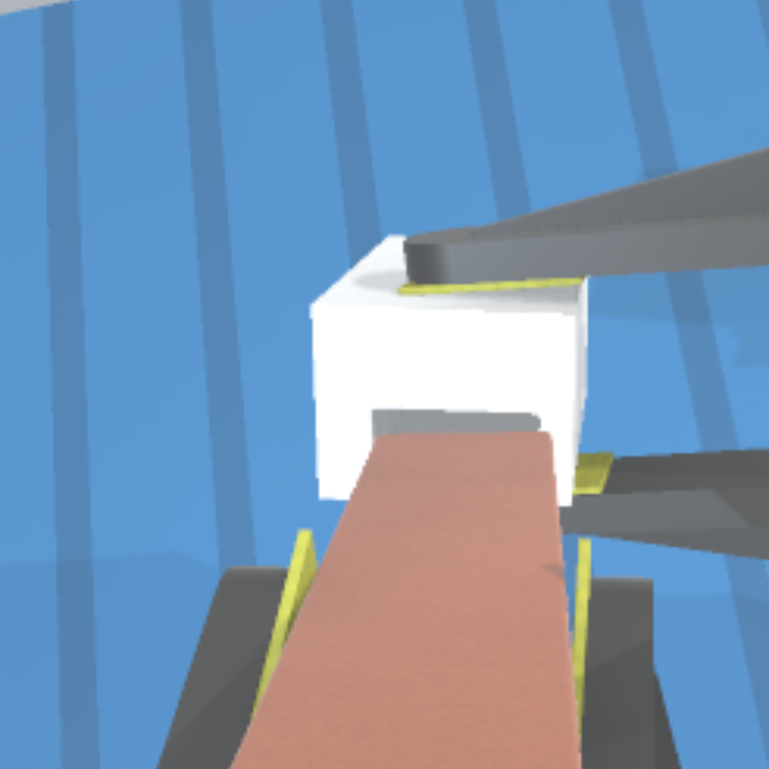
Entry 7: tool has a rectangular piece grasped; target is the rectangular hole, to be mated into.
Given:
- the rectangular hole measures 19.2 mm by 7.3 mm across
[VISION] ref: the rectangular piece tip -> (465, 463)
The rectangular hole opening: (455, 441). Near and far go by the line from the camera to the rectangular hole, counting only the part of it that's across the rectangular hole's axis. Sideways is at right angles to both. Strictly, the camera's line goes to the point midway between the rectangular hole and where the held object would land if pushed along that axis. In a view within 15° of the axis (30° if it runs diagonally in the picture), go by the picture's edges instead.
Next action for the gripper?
Swing the rectangular piece's rear end 3° left and 5° farther from the camera, pivoting on its tip. Move the rectangular piece 2 mm left and 1 mm farther from the camera. Then guide it straight in.

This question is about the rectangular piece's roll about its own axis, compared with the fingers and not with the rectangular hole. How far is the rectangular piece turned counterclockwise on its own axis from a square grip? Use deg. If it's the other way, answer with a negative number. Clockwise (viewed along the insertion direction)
2

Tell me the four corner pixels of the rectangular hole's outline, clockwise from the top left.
(369, 407), (540, 413), (539, 475), (371, 469)

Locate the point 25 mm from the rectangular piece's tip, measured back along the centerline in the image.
(455, 526)

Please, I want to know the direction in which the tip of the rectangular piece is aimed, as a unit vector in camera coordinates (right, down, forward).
[-0.12, -0.28, 0.95]

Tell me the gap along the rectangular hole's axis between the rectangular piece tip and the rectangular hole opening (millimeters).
9

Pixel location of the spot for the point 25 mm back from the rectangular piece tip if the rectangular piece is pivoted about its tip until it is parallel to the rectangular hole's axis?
(435, 541)

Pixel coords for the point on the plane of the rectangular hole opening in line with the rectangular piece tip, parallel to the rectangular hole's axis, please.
(474, 440)
